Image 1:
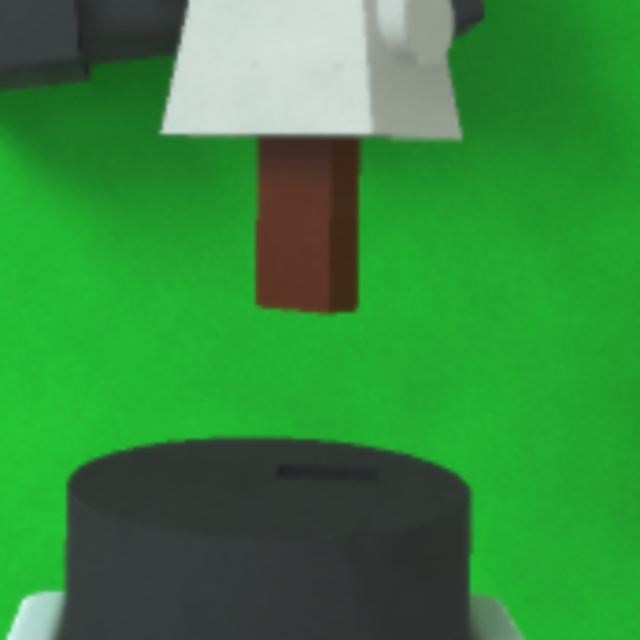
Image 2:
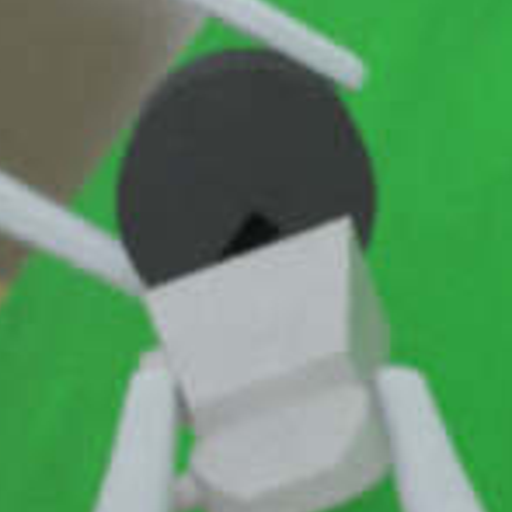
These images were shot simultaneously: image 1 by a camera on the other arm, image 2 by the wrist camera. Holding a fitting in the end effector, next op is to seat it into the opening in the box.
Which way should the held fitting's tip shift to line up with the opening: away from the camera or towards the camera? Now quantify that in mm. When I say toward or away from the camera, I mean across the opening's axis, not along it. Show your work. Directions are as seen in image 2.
Image 2: leading end at (260, 267), opening at (248, 247)
Image 1: leading end at (305, 309), opening at (327, 472)
Let g be the gap along the axis, d the offset away from image 2's camera, and s the offset to the right in image 2
s ≈ 1.3 mm
In image 2 it looks 2.4 mm out along the axis: 0.28 g + 0.96 d - 0.01 s = 2.4
In image 1 it looks 13.6 mm out along the axis: 0.97 g + 0.14 d + 0.18 s = 13.6
Solving: g = 14.0 mm, d = -1.6 mm
=> Away, 1.6 mm
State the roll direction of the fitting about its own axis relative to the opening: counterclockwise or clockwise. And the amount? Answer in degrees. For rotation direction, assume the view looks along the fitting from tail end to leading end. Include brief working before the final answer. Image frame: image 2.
Across its leading end, its midline runs from (228, 279) to (291, 256)
Matched to the opening, that would run from (240, 295) to (279, 240)
So it's rolled about 35° clockwise
=> Clockwise, 35°
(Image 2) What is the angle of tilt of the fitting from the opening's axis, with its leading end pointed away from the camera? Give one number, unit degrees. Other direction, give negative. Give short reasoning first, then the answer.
If it were straight, the fitting would be seen about 17° from end-on
It's seen about 19° from end-on
Its tail end leans 19 - 17 = 2° away from the camera, so its leading end points towards the camera
=> -2
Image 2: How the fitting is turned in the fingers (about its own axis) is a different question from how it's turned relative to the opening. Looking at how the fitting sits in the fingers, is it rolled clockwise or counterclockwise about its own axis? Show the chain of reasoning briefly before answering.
Across its leading end, its midline runs from (228, 279) to (291, 256)
Square in the fingers, that would run from (227, 268) to (293, 267)
So it's rolled about 20° counterclockwise
=> Counterclockwise
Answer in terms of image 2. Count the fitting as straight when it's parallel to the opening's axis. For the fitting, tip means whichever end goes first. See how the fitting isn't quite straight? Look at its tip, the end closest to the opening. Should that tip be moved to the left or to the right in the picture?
Right
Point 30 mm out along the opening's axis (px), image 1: (331, 126)
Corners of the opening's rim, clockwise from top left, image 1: (278, 464), (378, 468), (378, 481), (274, 477)
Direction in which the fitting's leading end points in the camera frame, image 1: [-0.02, 0.99, -0.12]
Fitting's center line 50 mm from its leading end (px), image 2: (291, 468)
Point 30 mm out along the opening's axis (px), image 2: (252, 329)
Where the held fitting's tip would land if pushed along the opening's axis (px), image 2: (257, 234)
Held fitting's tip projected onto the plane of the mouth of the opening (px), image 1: (303, 471)
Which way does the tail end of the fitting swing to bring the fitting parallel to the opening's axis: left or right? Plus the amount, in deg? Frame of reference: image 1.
0°
